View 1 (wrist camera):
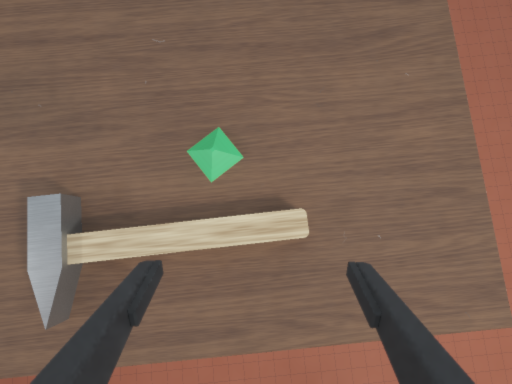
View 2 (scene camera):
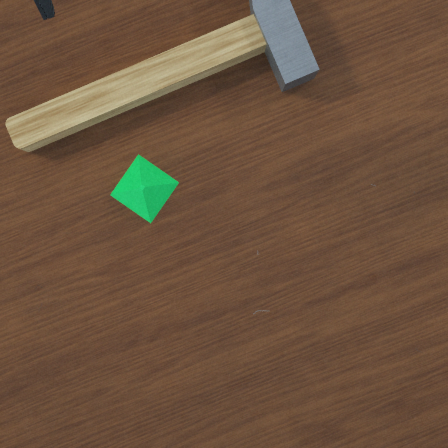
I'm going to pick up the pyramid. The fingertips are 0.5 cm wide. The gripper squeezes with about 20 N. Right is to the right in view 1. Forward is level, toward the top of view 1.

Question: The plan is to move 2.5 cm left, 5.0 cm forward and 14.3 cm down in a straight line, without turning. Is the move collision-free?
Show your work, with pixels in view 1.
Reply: Path of the gripper's tip: (254, 266) to (223, 179)
Height above the table: 13.6 cm to -0.7 cm
After 14.6 cm, a finger hits the table at (190, 182).
Answer: No.
